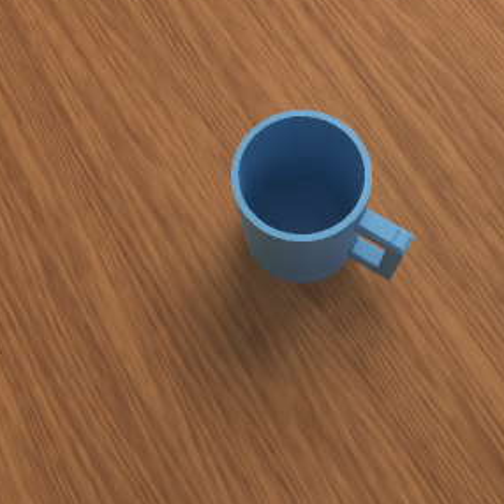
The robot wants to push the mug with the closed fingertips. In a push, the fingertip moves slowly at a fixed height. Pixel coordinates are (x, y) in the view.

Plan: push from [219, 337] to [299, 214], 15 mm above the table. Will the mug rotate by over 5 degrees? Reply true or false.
true
